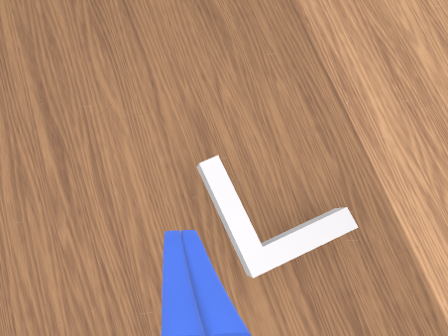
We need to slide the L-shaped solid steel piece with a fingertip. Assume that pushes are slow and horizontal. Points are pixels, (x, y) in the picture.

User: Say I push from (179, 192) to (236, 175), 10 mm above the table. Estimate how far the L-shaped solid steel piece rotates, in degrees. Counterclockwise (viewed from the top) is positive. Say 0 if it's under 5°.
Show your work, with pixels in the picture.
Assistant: In the picture, it goes mostly right.
The center of mass is at (264, 224).
The push's line passes above the center of mass.
Pushing right, above the center of mass, turns it clockwise.
Answer: -23
